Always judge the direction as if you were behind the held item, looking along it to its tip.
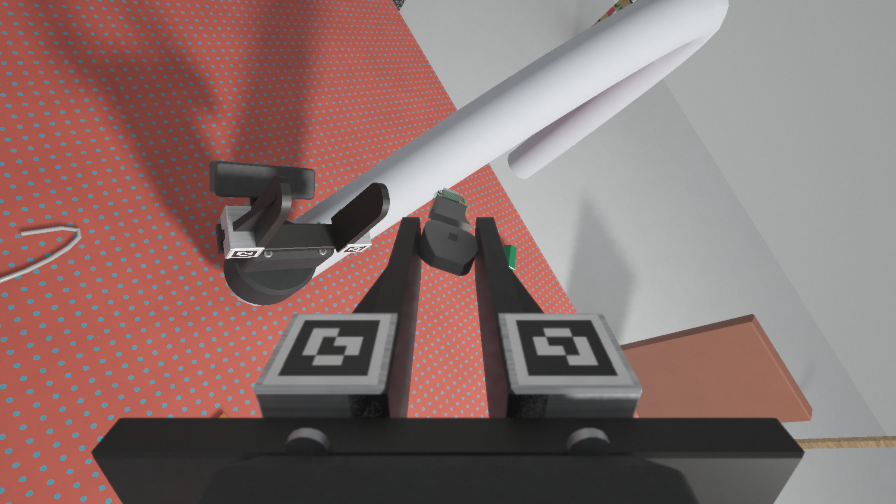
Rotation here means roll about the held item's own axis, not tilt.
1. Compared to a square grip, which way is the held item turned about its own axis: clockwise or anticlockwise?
clockwise
